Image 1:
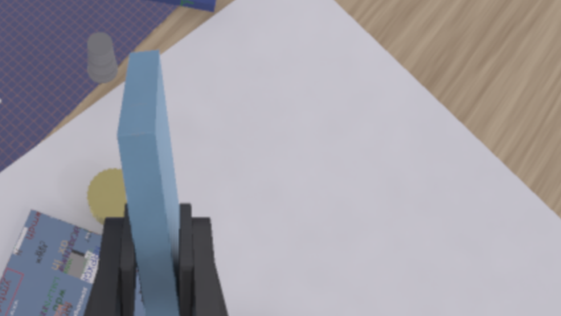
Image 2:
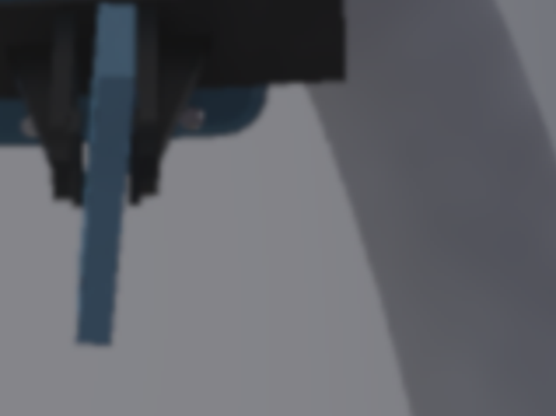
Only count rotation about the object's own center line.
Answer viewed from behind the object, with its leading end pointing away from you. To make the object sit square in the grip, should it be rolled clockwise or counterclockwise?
clockwise
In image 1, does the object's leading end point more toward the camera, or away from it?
away
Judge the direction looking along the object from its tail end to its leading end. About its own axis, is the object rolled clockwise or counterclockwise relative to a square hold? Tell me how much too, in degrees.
7° counterclockwise
